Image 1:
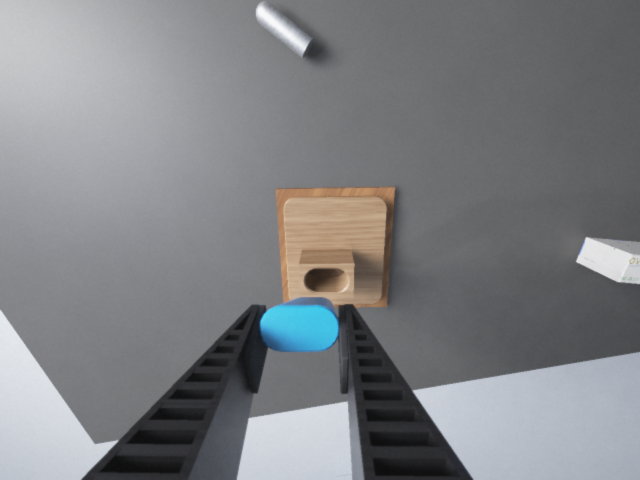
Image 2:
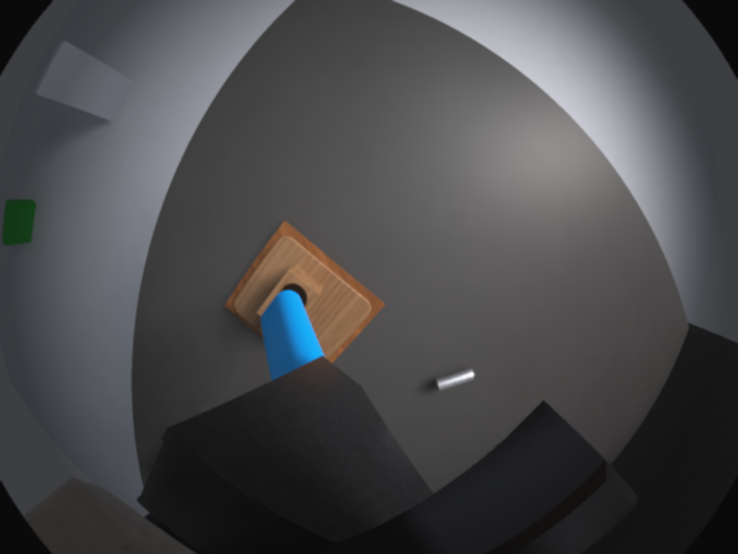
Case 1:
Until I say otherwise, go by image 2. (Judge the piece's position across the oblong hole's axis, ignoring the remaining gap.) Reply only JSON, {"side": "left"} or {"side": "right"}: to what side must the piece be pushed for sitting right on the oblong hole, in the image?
{"side": "left"}
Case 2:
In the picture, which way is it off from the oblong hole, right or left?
right
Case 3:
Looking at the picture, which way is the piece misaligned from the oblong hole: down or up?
Up
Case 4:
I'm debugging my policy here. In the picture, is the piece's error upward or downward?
Upward
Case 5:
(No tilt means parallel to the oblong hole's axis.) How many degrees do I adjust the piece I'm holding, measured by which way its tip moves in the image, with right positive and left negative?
21°
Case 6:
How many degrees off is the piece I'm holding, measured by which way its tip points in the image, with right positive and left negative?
-21°
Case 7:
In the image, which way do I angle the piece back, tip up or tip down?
Tip down
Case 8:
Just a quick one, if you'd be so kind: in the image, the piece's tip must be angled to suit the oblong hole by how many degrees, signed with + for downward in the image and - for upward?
+18°
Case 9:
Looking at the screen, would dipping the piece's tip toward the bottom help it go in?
Yes
